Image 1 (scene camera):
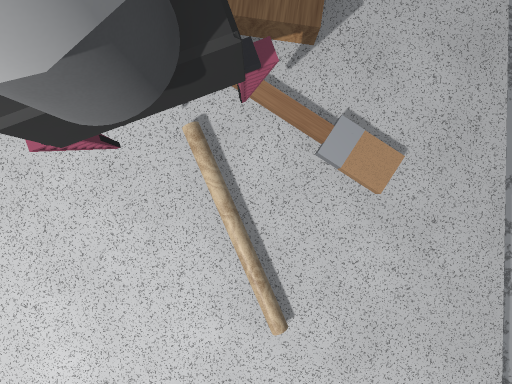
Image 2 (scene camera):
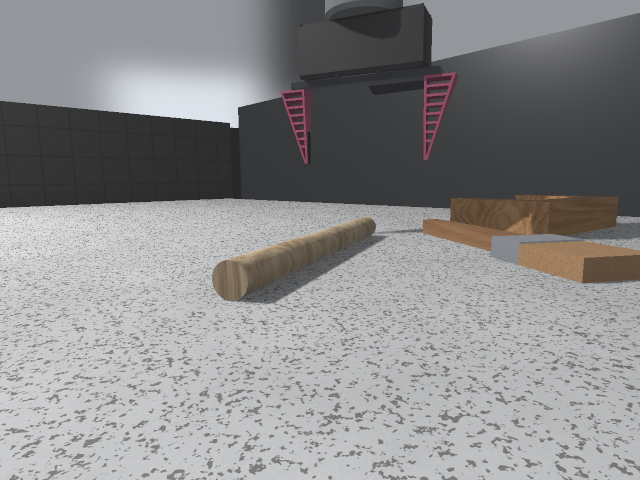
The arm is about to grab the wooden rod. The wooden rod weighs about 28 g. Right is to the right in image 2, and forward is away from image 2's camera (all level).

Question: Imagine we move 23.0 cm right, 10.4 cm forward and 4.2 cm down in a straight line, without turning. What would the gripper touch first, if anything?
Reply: The U-shaped block
